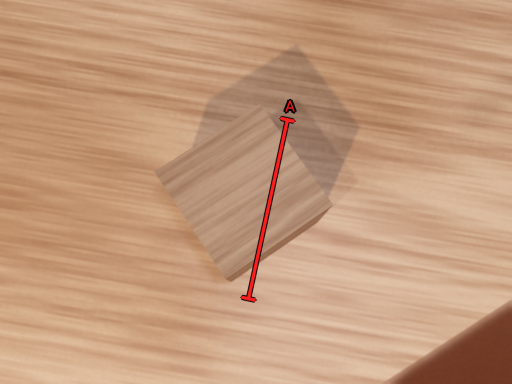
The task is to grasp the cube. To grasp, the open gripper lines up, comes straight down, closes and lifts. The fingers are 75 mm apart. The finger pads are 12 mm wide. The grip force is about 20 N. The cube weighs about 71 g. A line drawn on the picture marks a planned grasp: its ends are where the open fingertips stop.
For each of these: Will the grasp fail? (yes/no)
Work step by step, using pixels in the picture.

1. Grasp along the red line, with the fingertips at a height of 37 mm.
Open fingertips: (248, 298) and (287, 119)
Way in: clear.
The fingers overlap it by 12 mm from their tips.
They meet a corner or a slope.
That's too steep for friction to hold.
Answer: yes
